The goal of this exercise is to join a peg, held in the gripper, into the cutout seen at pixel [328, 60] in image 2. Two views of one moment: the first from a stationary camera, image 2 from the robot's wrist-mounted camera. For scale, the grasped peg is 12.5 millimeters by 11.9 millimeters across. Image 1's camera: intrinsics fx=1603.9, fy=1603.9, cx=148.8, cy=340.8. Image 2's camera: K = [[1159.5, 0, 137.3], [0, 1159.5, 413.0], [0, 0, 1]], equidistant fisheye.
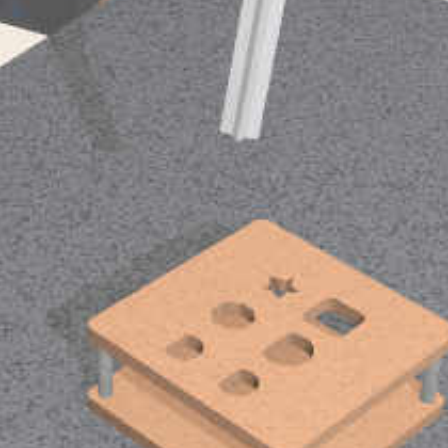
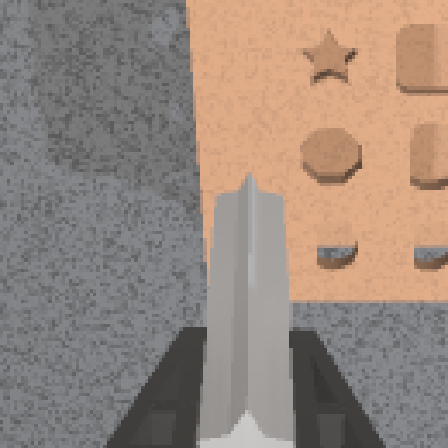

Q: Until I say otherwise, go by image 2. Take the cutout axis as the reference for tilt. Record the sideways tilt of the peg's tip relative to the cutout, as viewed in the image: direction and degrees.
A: Left, 3°
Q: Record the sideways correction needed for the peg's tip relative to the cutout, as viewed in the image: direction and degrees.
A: Right, 3°
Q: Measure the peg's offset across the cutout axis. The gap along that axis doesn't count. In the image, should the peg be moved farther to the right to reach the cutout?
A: Yes
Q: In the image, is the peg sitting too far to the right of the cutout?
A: No
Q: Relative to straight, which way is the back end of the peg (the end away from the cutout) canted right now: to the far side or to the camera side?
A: Camera side
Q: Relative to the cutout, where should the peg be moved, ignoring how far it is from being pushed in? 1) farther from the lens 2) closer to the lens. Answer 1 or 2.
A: 2
